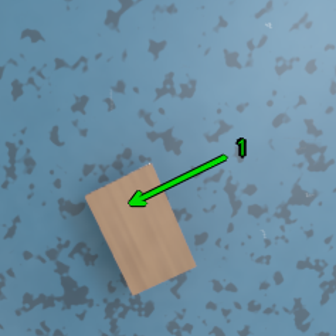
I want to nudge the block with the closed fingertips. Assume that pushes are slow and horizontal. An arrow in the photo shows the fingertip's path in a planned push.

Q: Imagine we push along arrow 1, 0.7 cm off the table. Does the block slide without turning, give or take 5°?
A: No.
